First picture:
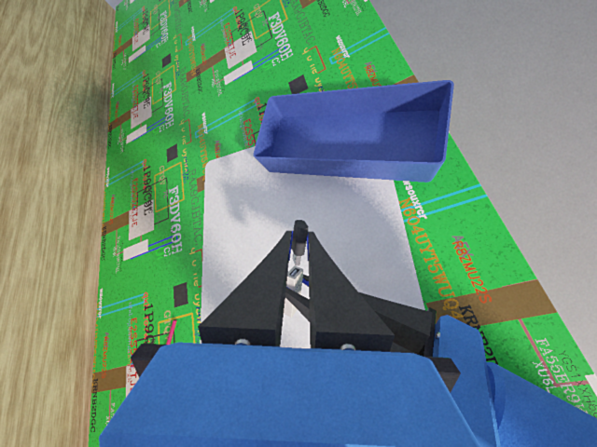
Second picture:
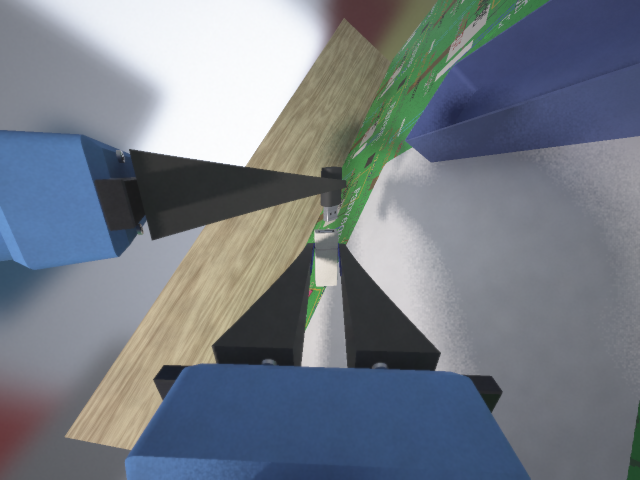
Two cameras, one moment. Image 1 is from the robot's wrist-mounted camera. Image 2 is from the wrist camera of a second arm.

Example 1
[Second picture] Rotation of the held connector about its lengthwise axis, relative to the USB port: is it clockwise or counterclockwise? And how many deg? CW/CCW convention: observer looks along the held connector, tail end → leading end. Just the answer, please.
counterclockwise, 43°
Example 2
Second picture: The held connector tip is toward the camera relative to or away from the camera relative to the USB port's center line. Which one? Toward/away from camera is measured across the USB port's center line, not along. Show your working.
The second picture: leading end at (330, 219), USB port at (326, 231)
The first picture: leading end at (295, 261), USB port at (294, 272)
Let g be the gap along the axis, d the offset away from the second picture's camera, and s the offset to the right in the second picture
s ≈ 3.2 mm
In the second picture it looks 8.9 mm out along the axis: 0.95 g + 0.3 d = 8.9
In the first picture it looks 0.5 mm across the axis (right is positive): -0.83 d + 0.55 s = 0.5
Solving: g = 8.9 mm, d = 1.5 mm
Answer: away
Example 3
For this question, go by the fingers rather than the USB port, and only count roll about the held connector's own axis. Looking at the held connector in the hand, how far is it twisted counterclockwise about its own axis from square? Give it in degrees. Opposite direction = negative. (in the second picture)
17
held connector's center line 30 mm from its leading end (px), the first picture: (300, 233)
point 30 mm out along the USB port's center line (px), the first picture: (296, 243)
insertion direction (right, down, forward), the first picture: [-0.07, 0.91, 0.40]
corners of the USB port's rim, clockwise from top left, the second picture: (318, 230), (333, 229), (334, 231), (318, 232)
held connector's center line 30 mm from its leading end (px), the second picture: (331, 180)
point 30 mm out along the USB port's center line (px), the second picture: (326, 192)
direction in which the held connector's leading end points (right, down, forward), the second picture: [0.00, 0.92, 0.39]
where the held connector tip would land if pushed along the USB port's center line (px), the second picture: (330, 230)
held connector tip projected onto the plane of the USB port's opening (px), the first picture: (295, 269)
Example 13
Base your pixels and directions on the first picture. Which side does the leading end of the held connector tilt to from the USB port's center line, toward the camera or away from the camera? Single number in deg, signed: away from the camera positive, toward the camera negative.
1
